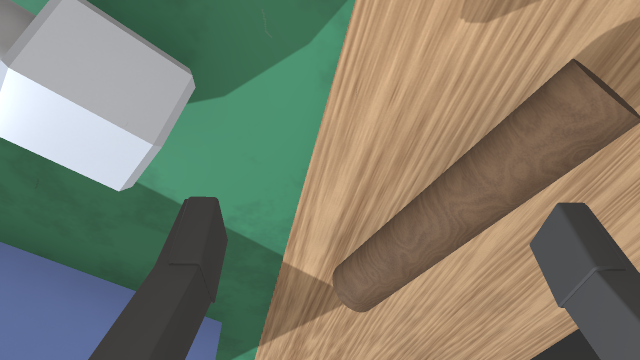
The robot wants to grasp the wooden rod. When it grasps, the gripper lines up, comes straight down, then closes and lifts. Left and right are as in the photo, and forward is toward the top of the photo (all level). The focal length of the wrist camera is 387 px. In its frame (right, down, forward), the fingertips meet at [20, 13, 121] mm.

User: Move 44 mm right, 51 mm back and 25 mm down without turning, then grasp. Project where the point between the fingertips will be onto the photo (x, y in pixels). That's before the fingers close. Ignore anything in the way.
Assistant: [460, 249]

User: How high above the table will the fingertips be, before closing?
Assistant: 41 mm

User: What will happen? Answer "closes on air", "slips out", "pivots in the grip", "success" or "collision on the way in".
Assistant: closes on air
